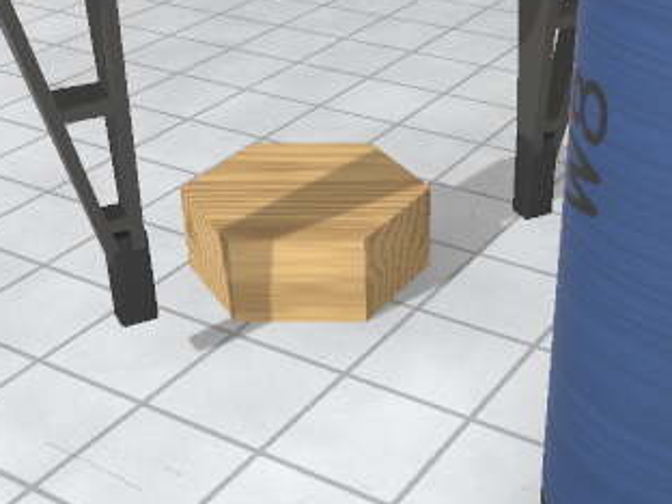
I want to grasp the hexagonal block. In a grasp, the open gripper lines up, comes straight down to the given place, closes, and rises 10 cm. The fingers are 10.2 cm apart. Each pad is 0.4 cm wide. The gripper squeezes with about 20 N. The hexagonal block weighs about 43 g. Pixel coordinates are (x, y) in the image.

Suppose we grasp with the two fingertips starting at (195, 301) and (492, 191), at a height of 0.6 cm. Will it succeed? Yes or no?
Yes
